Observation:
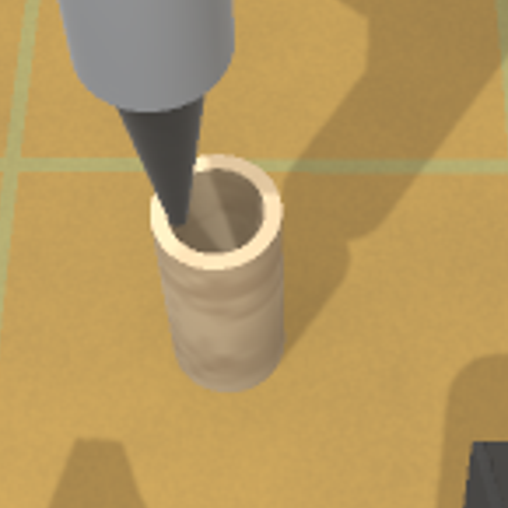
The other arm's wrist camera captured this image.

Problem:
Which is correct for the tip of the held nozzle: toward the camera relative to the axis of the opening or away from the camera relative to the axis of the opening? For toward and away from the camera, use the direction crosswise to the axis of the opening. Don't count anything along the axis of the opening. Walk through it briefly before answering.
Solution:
Leading end at [177, 218], opening at [215, 210]
Gap along the axis ≈ 4.8 mm
Pushed straight in, it lands at [181, 244]
Its miss has a component of 29.2 px toward the camera
Scale that way ≈ 9.73 px/mm
Offset = 29.2 / 9.73 = 3.0 mm
=> toward
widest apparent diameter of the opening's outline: 98 px
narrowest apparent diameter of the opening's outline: 85 px
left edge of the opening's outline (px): [166, 216]
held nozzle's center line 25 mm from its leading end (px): [153, 49]
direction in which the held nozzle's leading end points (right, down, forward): [0.03, 0.51, 0.86]
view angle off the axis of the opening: 30°
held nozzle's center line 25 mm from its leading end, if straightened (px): [153, 49]
